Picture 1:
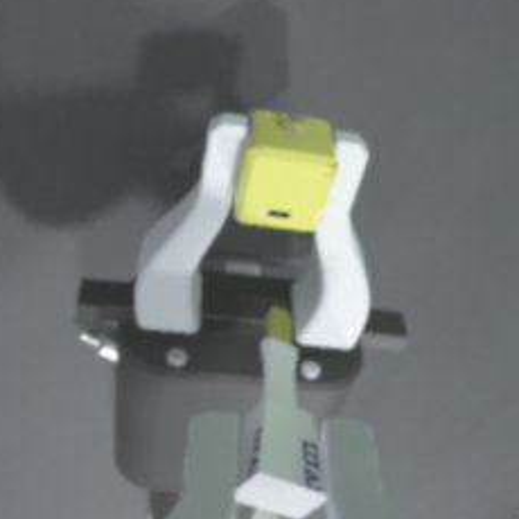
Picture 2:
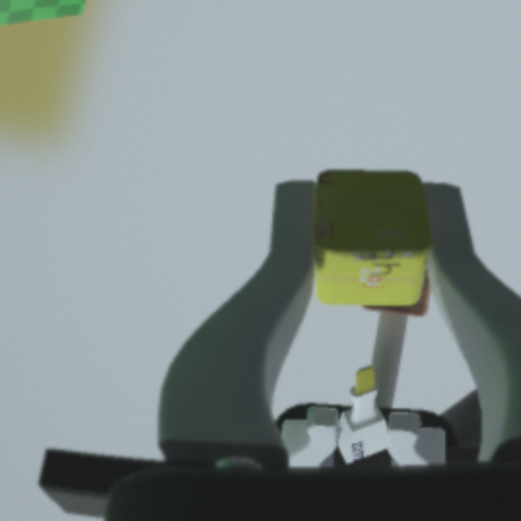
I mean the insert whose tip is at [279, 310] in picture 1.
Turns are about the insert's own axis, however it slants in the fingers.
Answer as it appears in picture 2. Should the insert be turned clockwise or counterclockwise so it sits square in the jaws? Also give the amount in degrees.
27.2° clockwise
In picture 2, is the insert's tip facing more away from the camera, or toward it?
Toward
